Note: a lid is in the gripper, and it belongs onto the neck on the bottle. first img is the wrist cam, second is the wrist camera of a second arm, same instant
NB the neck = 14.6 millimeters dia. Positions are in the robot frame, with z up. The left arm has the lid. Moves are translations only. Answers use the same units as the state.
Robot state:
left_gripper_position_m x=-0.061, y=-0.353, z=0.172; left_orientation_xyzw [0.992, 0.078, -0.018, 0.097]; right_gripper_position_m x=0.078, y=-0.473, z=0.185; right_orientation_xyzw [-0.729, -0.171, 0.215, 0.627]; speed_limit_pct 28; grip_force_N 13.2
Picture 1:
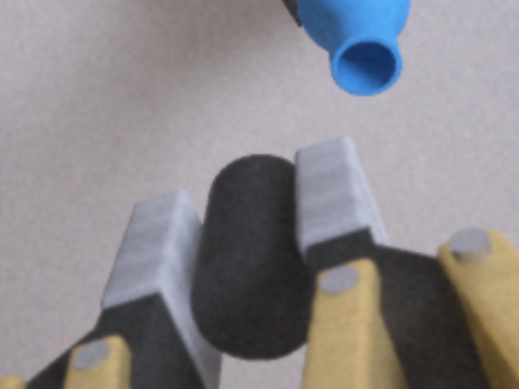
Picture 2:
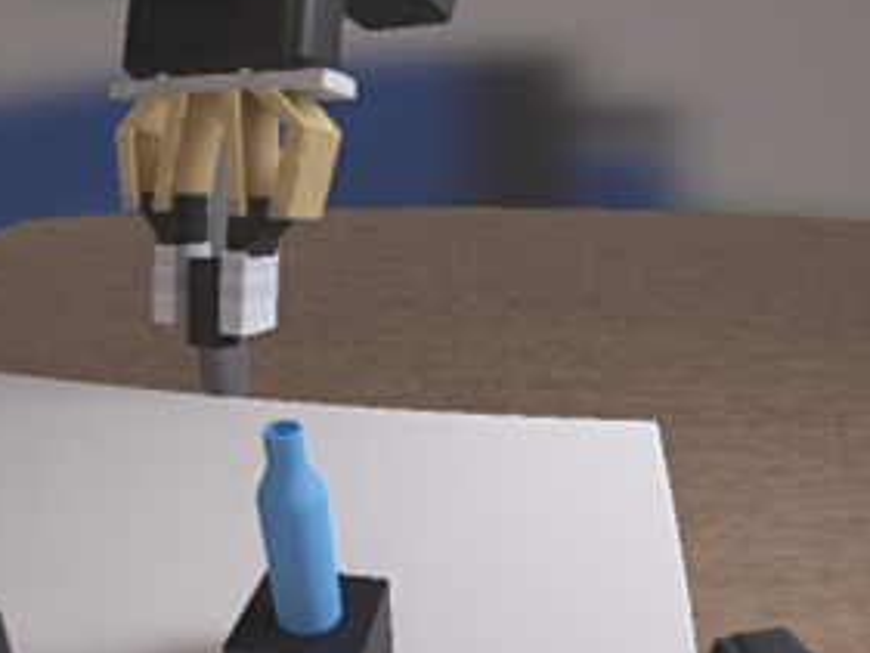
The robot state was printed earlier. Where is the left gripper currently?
x=-0.061, y=-0.353, z=0.172
